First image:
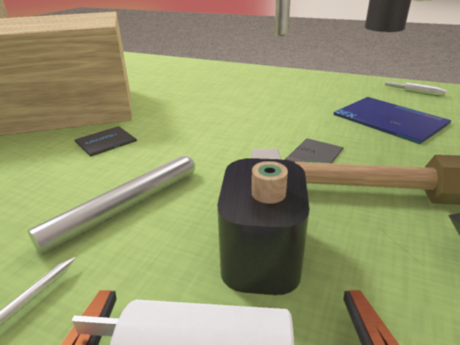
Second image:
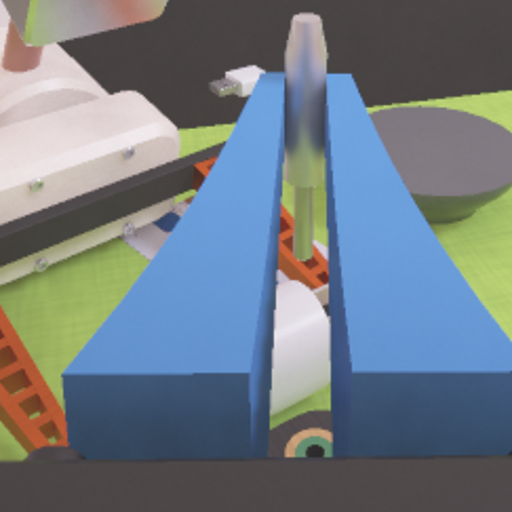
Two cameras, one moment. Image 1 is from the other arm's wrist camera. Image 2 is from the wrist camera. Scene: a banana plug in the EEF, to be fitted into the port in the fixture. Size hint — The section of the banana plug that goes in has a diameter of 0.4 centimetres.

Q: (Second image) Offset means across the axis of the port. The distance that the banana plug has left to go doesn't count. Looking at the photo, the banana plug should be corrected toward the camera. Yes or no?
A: Yes
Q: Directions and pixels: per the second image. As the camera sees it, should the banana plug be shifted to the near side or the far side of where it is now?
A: the near side
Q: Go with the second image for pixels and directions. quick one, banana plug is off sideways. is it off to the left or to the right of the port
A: to the left
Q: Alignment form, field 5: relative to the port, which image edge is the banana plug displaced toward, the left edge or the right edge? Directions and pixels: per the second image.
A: Left edge
